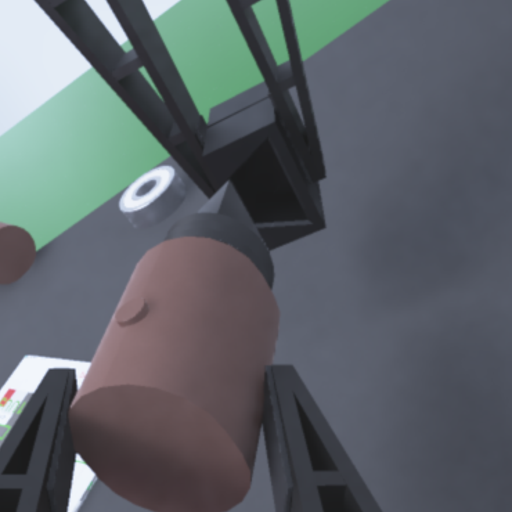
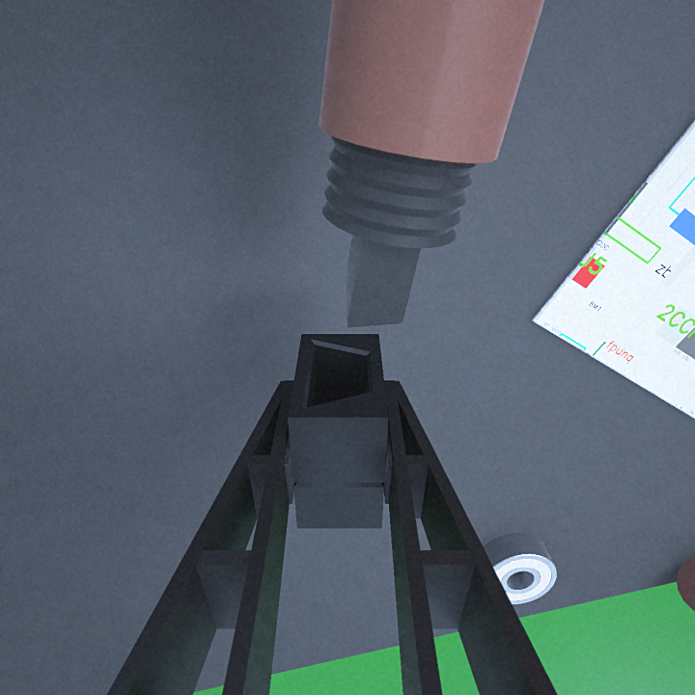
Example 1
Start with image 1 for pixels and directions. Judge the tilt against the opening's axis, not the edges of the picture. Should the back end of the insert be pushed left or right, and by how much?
Right, 8°
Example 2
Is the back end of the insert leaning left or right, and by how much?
Left, 8°
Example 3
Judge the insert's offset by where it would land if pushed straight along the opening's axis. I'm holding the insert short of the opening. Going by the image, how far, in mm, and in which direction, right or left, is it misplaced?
8 mm, left
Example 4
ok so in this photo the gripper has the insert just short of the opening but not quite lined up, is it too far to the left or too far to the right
too far to the left
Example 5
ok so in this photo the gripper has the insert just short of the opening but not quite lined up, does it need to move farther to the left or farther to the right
farther to the right
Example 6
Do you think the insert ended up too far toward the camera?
Yes
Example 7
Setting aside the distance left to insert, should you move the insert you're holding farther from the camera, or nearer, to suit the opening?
Farther
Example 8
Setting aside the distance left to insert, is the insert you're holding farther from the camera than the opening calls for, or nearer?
Nearer
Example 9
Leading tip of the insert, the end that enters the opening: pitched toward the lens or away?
Toward the lens
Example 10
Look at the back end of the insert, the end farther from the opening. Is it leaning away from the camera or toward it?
Away
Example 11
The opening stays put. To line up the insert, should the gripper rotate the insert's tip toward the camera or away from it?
Rotate the tip 3° away from the camera.
